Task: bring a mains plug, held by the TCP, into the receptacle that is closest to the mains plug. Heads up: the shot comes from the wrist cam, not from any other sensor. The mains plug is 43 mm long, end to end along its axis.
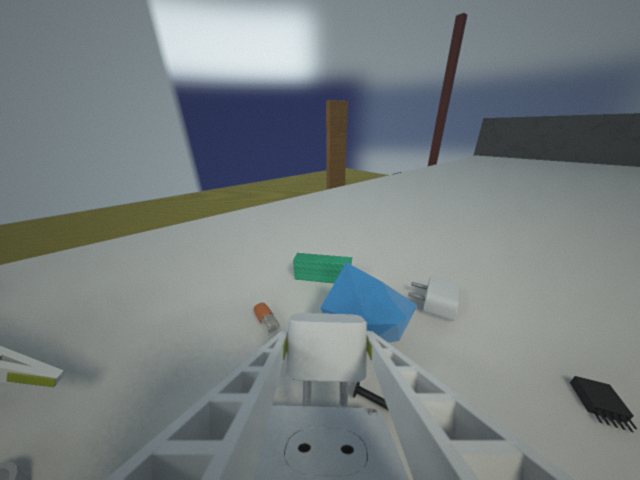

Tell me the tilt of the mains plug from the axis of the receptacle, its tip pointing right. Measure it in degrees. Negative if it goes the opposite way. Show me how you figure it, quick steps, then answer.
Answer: Tip at (325, 404)
30 mm back along its center line: (326, 343)
If it were straight, that would be at (325, 342)
The difference has a component of 1.3 px right
At about 1.86 px/mm, that's 1.3 / 1.86 = 0.7 mm
Its tail end leans asin(0.7 / 30) = 1° that way, so its tip points left
=> -1

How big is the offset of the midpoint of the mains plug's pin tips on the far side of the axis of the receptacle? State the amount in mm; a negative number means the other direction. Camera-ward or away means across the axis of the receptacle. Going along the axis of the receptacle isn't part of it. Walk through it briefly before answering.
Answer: Tip at (325, 404), receptacle at (325, 448)
Gap along the axis ≈ 10.5 mm
Pushed straight in, it lands at (325, 427)
Its miss has a component of 21.4 px farther from the camera
Scale that way ≈ 1.42 px/mm
Offset = 21.4 / 1.42 = 15.1 mm
=> 15.1

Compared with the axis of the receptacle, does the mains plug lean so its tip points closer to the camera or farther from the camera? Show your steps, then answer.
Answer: Tip at (325, 404)
30 mm back along its center line: (326, 343)
If it were straight, that would be at (325, 342)
The difference has a component of 0.8 px closer to the camera
At about 0.49 px/mm, that's 0.8 / 0.49 = 1.6 mm
Its tail end leans asin(1.6 / 30) = 3° that way, so its tip points farther from the camera
=> farther
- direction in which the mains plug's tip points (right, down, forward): [-0.03, 0.99, -0.13]
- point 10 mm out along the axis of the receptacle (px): (325, 423)
